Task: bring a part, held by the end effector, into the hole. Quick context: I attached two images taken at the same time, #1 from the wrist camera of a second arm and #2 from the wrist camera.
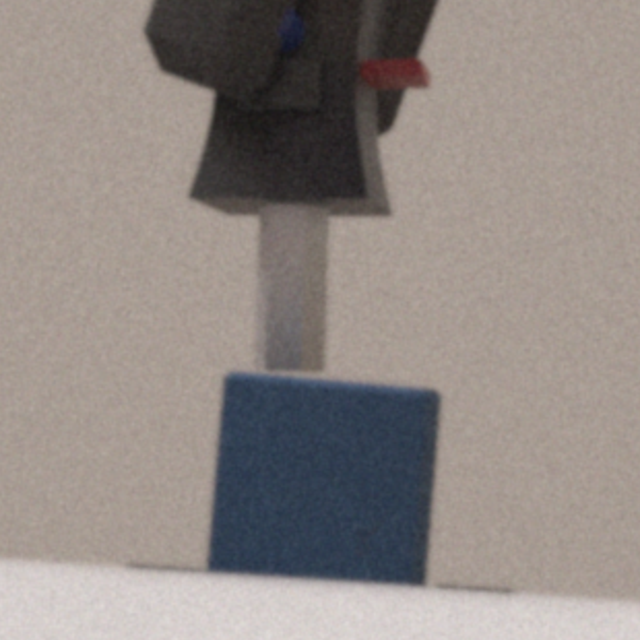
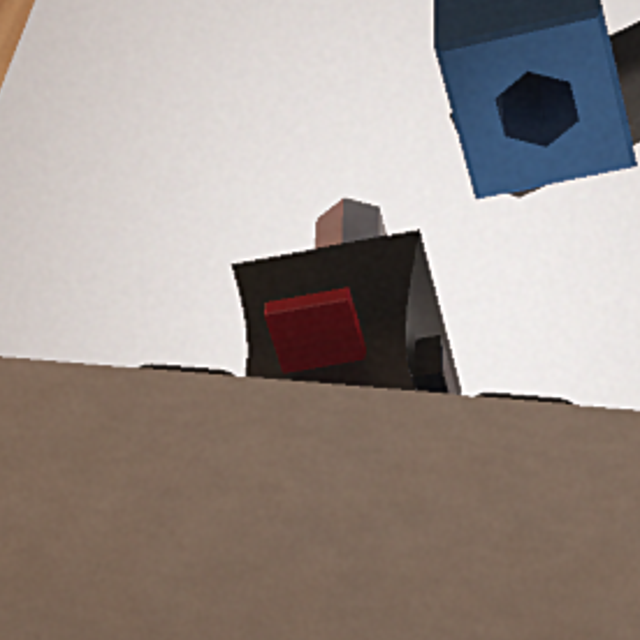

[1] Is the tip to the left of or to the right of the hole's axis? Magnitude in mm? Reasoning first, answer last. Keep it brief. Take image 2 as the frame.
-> Tip at (352, 226), hole at (537, 109)
Gap along the axis ≈ 0.3 mm
Pushed straight in, it lands at (352, 224)
Its miss has a component of 184.9 px left
Scale that way ≈ 15.81 px/mm
Offset = 184.9 / 15.81 = 11.7 mm
=> Left, 11.7 mm
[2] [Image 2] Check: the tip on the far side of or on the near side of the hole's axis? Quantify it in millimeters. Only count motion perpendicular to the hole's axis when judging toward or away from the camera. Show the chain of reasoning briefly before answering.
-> Image 2: tip at (352, 226), hole at (537, 109)
Image 1: tip at (289, 371), hole at (338, 380)
Let g be the gap along the axis, d the offset away from image 2's camera, and s the offset to the right in image 2
s ≈ -11.7 mm
In image 2 it looks 6.2 mm out along the axis: 0.45 g + 0.89 d + 0.11 s = 6.2
In image 1 it looks 0.3 mm out along the axis: 1.0 g = 0.3
Solving: g = 0.3 mm, d = 8.3 mm
=> Far side, 8.3 mm
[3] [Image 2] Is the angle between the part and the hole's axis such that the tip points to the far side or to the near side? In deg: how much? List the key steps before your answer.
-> Tip at (352, 226)
10 mm back along its center line: (349, 318)
If it were straight, that would be at (344, 311)
The difference has a component of 7.1 px to the far side
At about 14.22 px/mm, that's 7.1 / 14.22 = 0.5 mm
Its back end leans asin(0.5 / 10) = 3° that way, so its tip points to the near side
=> Near side, 3°
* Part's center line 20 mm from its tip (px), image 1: (298, 77)
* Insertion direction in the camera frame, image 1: [-0.09, 0.99, -0.06]
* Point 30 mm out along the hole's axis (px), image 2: (570, 395)
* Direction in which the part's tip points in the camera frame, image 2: [0.04, -0.47, 0.88]
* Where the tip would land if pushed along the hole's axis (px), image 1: (288, 375)
